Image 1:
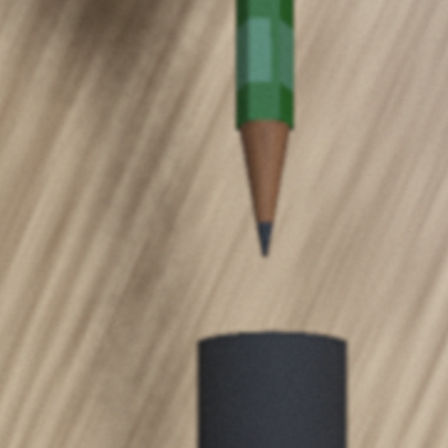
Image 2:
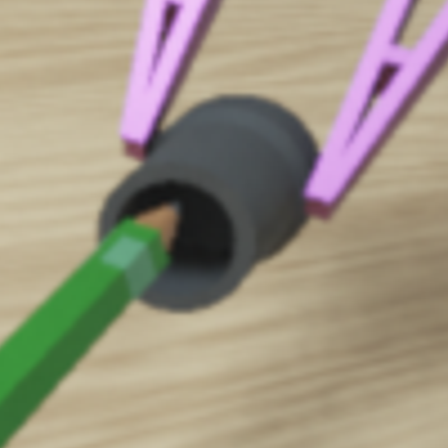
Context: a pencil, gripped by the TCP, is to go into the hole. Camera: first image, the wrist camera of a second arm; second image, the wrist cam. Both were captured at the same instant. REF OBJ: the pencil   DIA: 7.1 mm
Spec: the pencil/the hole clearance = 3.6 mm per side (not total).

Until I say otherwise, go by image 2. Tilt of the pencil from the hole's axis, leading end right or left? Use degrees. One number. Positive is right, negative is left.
0
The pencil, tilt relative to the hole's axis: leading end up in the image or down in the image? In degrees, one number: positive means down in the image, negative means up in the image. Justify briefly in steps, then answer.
Leading end at (176, 206)
50 mm back along its center line: (20, 373)
If it were straight, that would be at (25, 351)
The difference has a component of 22.5 px down in the image
At about 10.31 px/mm, that's 22.5 / 10.31 = 2.2 mm
Its tail end leans asin(2.2 / 50) = 3° that way, so its leading end points up in the image
Final answer: -3
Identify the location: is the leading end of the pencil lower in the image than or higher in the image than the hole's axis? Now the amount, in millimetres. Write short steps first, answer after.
Leading end at (176, 206), hole at (173, 238)
Gap along the axis ≈ 9.3 mm
Pushed straight in, it lands at (198, 186)
Its miss has a component of 55.9 px up in the image
Scale that way ≈ 8.22 px/mm
Offset = 55.9 / 8.22 = 6.8 mm
Final answer: Higher, 6.8 mm
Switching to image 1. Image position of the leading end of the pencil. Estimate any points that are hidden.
(264, 256)
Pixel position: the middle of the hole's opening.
(272, 343)
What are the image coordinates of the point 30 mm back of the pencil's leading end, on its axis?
(264, 11)
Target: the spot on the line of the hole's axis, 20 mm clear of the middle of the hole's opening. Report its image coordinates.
(272, 183)
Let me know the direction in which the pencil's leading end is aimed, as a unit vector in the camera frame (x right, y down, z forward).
[0.00, 1.00, -0.09]
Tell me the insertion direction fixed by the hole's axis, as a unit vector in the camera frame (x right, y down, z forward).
[0.00, 1.00, -0.04]
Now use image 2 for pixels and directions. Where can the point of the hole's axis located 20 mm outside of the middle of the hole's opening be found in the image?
(123, 289)
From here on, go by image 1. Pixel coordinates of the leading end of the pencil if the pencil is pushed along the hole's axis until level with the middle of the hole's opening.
(264, 334)
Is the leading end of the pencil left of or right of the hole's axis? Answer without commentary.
Left
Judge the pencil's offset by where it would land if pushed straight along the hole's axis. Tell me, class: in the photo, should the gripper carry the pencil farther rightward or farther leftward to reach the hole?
It should carry it farther rightward.
